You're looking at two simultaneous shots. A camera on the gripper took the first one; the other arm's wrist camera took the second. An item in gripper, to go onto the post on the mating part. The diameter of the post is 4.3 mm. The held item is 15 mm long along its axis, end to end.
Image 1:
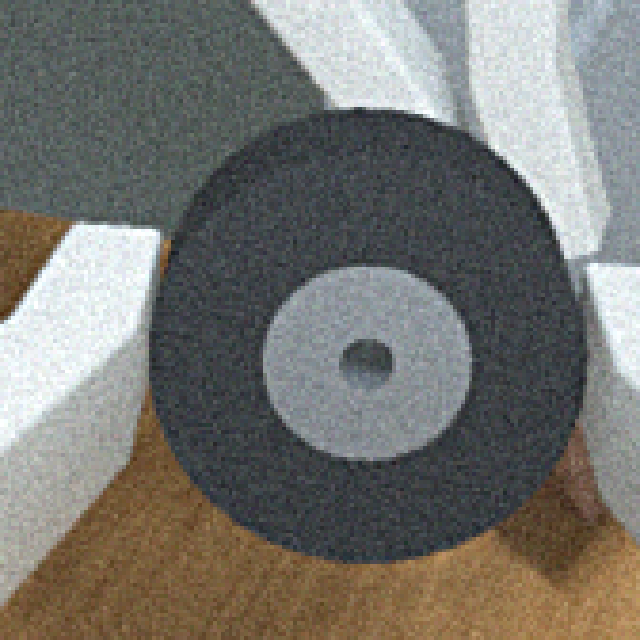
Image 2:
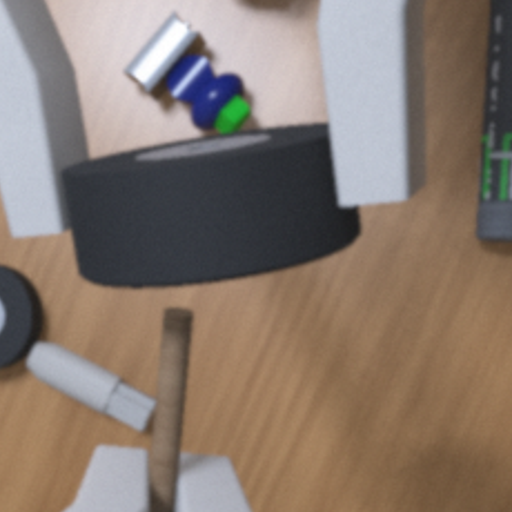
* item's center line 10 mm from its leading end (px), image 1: (366, 341)
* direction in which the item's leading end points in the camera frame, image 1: [0.02, -0.22, 0.98]
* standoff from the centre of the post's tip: 9.5 mm
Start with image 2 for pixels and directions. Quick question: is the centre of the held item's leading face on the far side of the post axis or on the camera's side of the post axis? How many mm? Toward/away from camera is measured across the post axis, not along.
1.9 mm to the camera's side
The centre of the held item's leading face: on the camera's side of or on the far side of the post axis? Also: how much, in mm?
1.9 mm to the camera's side
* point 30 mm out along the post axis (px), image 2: (198, 102)
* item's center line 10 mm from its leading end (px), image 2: (208, 183)
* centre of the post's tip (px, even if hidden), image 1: (436, 275)
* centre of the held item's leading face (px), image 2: (218, 254)
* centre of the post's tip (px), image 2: (178, 311)
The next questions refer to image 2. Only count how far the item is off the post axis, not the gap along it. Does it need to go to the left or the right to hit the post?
left
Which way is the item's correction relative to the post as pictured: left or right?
Left
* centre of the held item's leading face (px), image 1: (365, 299)
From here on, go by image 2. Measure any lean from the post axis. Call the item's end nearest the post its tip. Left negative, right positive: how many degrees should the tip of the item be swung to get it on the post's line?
-13.9°
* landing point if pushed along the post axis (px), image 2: (211, 319)
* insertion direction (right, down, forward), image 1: [0.27, -0.20, 0.94]
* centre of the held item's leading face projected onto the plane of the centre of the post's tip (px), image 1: (387, 265)
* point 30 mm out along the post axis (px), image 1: (365, 397)
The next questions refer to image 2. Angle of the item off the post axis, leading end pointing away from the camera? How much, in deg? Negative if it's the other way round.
-4.3
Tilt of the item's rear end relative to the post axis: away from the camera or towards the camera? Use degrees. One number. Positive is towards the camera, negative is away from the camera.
-4.3
